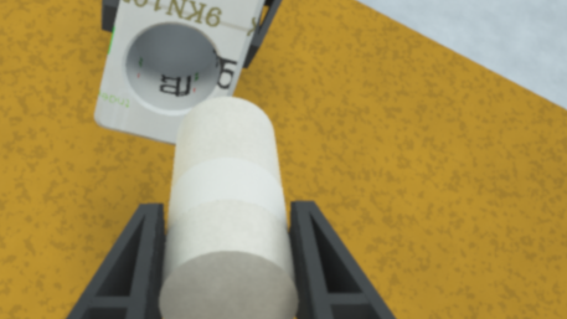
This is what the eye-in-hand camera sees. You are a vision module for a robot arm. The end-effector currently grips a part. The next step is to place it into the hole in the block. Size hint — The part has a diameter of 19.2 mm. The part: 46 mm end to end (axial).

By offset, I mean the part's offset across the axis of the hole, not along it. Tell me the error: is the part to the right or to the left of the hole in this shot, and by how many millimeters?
To the right, 12.1 millimeters
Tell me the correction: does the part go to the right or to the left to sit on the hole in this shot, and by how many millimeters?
To the left, 12.1 millimeters
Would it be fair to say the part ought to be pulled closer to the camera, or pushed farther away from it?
pulled
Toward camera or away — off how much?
1.3 mm away from the camera.
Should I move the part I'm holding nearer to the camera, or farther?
I should move it nearer.
